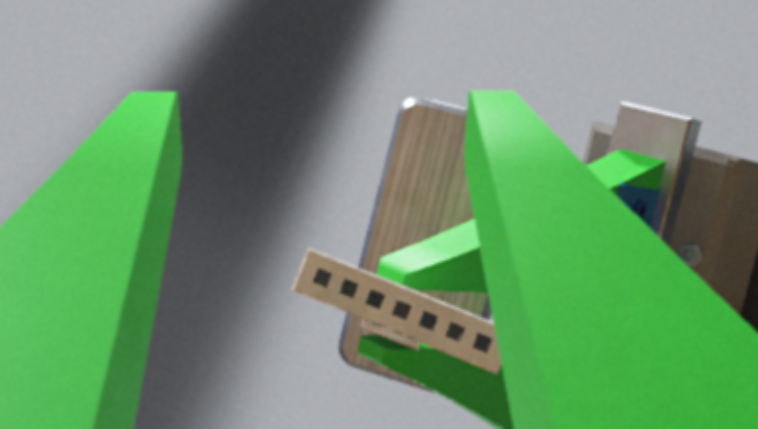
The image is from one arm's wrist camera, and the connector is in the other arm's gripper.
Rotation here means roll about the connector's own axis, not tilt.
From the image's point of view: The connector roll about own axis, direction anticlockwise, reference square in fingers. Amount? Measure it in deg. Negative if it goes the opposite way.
-7
